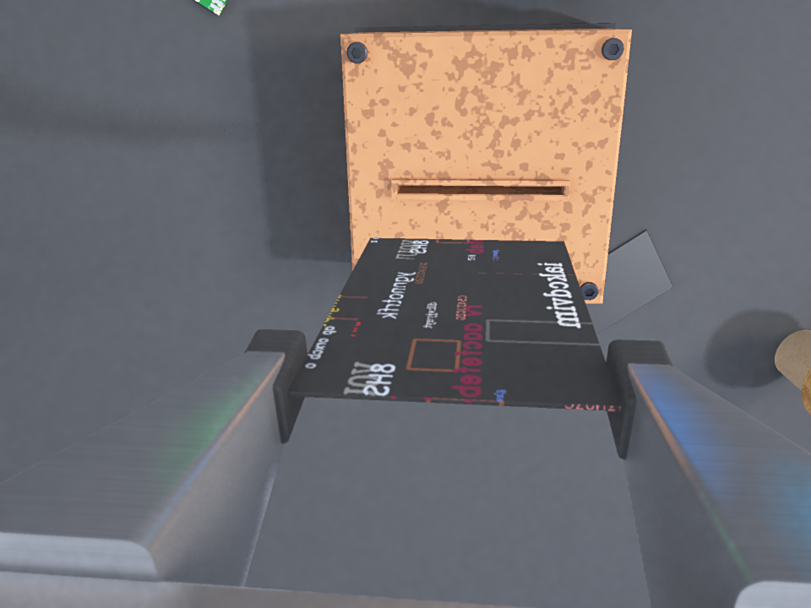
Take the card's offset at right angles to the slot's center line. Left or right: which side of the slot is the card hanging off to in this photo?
left
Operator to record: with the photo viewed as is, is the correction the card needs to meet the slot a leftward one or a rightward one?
Rightward
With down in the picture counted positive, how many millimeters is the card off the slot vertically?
4.2 mm
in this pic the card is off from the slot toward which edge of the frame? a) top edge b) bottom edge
b
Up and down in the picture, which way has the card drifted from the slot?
Down
